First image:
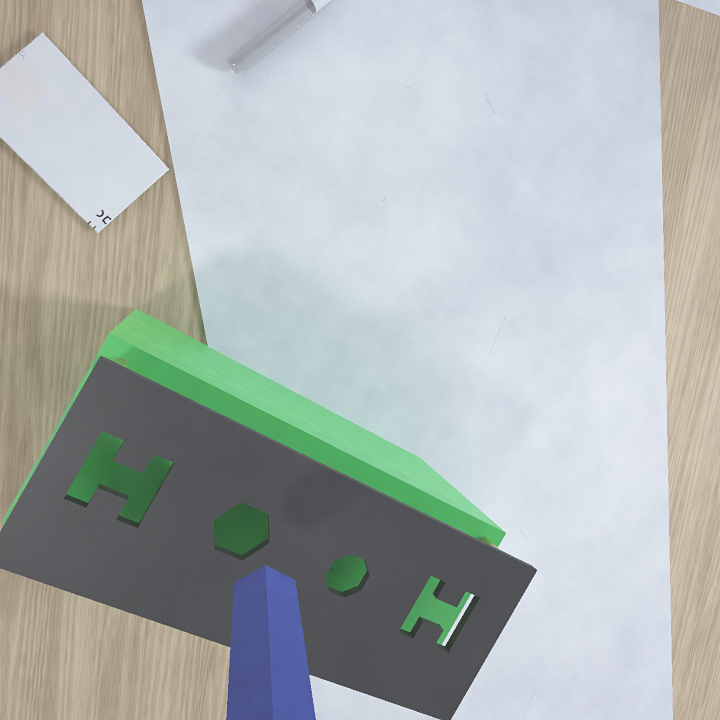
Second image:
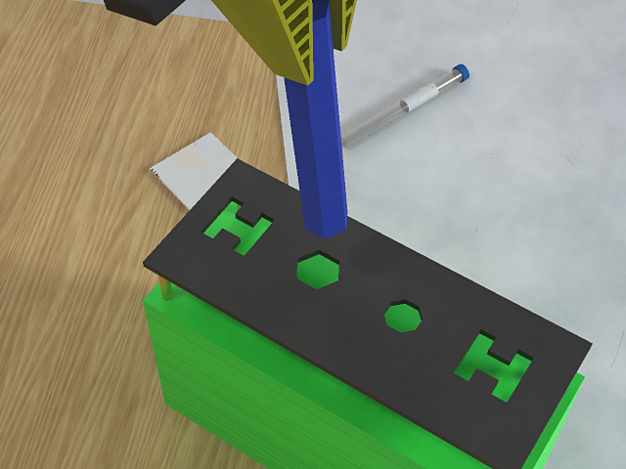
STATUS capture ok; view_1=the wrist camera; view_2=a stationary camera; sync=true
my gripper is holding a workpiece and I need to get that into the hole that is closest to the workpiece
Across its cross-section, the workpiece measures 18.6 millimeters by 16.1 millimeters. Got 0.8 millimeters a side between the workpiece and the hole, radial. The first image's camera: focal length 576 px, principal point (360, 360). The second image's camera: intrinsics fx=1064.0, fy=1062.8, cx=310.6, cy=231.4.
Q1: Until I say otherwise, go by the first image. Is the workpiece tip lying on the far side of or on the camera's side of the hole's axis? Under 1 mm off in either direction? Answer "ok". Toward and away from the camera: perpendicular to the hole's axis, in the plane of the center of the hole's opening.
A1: far side

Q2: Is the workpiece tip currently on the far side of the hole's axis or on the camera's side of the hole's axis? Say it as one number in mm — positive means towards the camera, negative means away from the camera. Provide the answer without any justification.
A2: -2.0

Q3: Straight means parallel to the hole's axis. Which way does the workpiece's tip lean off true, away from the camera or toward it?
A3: Away

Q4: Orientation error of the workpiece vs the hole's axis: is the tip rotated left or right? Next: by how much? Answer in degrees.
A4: 5° right

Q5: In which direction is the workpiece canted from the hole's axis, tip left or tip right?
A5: right

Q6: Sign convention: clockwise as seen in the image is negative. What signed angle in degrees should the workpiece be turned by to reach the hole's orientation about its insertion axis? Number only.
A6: 2

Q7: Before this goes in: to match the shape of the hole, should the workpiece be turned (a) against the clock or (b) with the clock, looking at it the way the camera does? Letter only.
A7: a
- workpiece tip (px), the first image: (264, 597)
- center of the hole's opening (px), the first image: (242, 531)
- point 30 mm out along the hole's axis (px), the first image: (251, 580)
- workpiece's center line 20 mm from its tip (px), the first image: (266, 642)
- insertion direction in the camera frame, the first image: [-0.28, -0.17, 0.95]
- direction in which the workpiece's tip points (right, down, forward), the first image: [-0.18, -0.12, 0.98]
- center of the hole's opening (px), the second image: (317, 269)
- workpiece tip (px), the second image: (326, 220)
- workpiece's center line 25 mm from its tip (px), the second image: (321, 178)
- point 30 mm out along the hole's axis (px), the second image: (319, 227)
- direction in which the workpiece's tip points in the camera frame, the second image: [0.08, 0.63, 0.77]
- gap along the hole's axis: 36.9 mm
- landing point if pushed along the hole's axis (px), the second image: (324, 272)
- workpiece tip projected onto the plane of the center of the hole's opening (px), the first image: (251, 535)
